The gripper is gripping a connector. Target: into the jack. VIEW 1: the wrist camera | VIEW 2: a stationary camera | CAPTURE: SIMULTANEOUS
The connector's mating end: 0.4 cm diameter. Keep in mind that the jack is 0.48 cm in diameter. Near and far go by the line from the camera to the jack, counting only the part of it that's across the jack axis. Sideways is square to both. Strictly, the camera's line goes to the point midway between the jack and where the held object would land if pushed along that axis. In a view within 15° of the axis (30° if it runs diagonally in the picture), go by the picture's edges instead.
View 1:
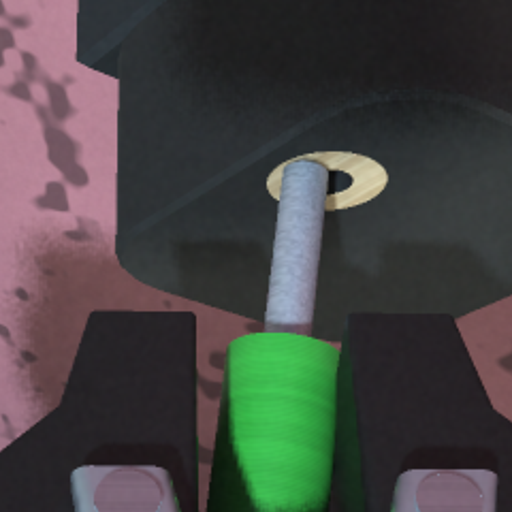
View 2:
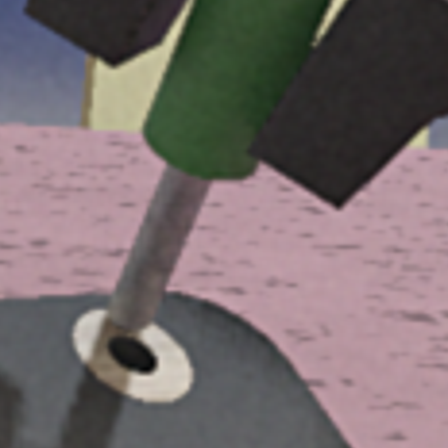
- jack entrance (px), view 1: (326, 181)
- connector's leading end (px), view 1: (306, 167)
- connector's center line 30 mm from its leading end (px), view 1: (269, 492)
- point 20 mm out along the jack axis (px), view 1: (333, 390)
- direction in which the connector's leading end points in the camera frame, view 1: [0.14, -0.94, 0.31]
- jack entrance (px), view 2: (132, 355)
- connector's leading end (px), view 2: (126, 321)
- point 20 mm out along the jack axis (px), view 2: (245, 174)
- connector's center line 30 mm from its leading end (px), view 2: (255, 15)
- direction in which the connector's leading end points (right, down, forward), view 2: [-0.23, 0.70, 0.68]
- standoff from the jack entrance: 0 mm
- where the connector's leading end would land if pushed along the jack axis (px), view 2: (124, 324)
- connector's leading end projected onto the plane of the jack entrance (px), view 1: (306, 163)

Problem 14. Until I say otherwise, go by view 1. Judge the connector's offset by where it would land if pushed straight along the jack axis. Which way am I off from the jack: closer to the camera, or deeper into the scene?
Closer to the camera.

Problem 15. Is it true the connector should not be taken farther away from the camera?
No

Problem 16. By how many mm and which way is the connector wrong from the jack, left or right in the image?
2 mm left

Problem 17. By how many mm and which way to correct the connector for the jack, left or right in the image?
2 mm right

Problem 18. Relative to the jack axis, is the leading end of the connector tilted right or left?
right

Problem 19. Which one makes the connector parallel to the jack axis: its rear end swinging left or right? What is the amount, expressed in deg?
right, 7°
